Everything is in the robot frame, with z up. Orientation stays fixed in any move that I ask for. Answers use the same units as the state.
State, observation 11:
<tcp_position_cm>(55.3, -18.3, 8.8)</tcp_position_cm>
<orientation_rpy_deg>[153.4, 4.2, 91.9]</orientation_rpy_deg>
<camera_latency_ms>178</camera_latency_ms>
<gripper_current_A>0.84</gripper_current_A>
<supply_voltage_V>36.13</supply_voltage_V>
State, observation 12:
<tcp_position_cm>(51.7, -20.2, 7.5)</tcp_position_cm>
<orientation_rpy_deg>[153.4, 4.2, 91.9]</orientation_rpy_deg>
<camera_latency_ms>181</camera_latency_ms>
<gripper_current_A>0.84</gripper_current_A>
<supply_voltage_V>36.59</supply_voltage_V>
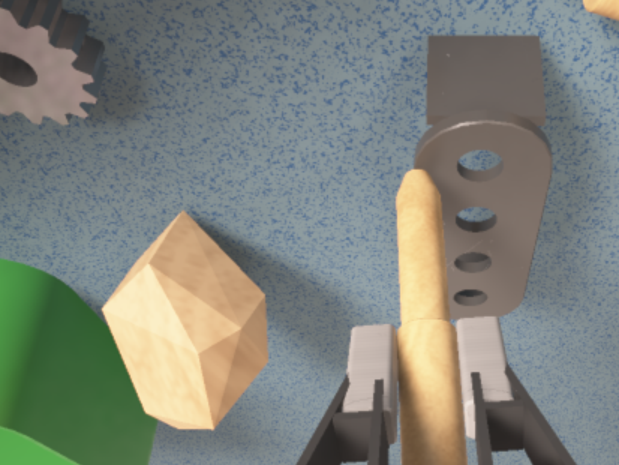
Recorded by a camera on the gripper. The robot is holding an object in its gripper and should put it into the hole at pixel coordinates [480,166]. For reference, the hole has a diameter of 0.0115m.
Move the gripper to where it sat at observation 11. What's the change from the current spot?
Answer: (3.6, 1.9, 1.3)

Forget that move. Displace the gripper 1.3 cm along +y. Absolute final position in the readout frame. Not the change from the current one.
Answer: (51.7, -18.9, 7.5)
